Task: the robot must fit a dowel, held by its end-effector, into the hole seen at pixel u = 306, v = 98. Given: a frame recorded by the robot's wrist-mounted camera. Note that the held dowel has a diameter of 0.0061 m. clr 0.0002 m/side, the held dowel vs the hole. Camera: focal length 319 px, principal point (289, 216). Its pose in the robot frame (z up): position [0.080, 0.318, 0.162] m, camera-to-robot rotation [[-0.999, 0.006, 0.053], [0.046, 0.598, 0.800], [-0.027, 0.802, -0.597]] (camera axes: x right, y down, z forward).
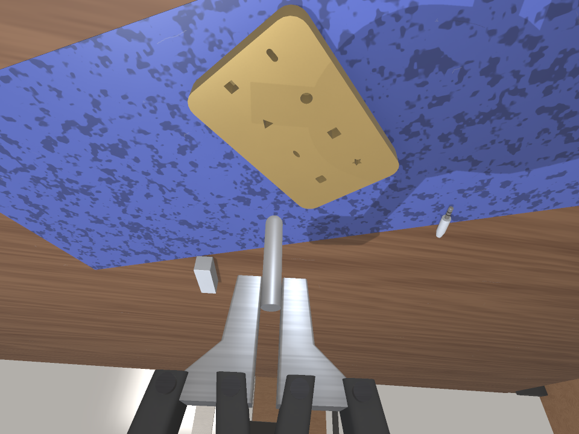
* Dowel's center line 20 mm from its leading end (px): (272, 266)
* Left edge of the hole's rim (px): (300, 98)
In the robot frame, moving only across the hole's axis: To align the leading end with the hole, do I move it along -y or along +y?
+y
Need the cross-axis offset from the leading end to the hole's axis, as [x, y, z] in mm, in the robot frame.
[-12.0, 4.8, 0.0]
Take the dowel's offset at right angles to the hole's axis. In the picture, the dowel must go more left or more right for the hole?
More right
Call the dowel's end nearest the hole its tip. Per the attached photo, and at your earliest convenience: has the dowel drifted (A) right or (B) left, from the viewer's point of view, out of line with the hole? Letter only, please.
B
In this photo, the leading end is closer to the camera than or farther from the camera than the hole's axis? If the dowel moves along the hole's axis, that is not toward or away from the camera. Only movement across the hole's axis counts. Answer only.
Closer
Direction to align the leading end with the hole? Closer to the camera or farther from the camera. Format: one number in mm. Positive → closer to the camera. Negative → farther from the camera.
-4.1
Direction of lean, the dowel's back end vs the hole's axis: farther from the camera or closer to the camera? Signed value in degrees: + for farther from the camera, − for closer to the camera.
0
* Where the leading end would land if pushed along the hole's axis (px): (283, 90)
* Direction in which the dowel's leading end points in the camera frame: [0.00, -0.80, 0.60]
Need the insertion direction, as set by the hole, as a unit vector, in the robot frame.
[0.00, 0.00, -1.00]
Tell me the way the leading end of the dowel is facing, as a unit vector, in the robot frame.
[0.02, 0.00, -1.00]
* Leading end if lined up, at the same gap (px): (307, 224)
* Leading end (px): (274, 217)
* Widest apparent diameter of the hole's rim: 12 px
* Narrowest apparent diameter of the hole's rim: 11 px
